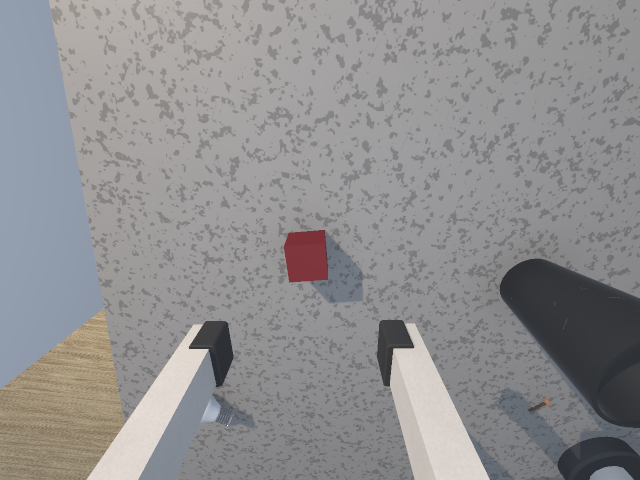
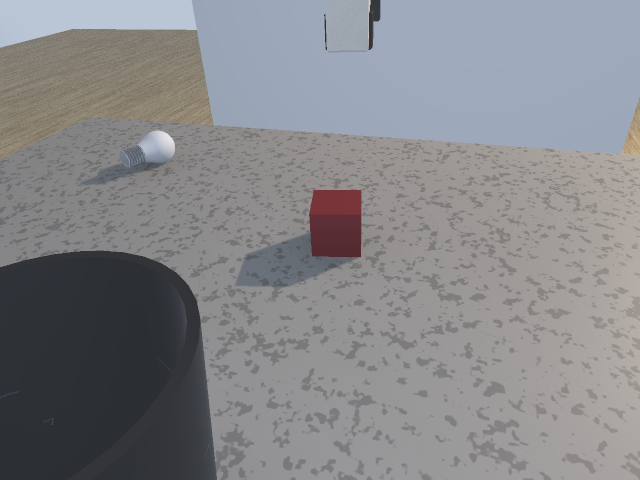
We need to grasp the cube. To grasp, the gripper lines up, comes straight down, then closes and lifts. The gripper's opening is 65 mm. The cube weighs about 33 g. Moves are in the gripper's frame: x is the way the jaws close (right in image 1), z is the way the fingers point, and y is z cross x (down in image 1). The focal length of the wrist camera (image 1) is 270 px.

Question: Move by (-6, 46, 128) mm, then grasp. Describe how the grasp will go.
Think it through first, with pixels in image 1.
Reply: Open fingertips: (274, 283) and (343, 283)
Their height above the table: 11 mm
Way in: clear.
Between the pads: nothing. They close 5 mm to the side of it.
Answer: The fingers miss it, and close on air.

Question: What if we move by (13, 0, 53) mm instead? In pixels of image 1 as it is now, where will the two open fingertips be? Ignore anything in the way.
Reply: (279, 280) and (383, 279)

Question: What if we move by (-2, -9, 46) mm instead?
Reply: (251, 273) and (361, 272)

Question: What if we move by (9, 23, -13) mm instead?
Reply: (250, 404) and (401, 404)

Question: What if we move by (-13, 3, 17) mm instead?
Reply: (216, 322) and (345, 321)
